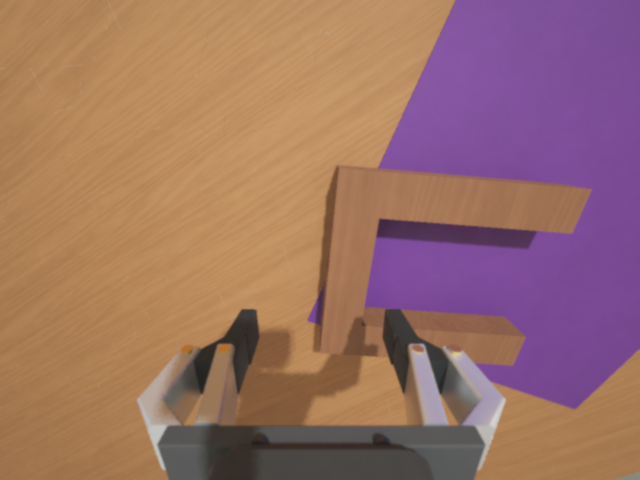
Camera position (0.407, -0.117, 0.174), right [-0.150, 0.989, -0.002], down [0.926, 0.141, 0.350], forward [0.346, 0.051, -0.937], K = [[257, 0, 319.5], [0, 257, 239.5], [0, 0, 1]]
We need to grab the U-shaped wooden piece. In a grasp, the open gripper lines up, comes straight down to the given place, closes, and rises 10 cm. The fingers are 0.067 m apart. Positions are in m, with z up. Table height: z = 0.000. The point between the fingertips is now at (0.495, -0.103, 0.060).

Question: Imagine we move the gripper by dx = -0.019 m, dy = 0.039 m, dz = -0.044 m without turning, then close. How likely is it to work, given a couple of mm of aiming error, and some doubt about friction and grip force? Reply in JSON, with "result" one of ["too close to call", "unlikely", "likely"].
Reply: {"result": "unlikely"}

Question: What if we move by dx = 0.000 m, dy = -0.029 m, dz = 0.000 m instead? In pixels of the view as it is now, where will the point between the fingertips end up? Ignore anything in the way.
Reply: (266, 316)
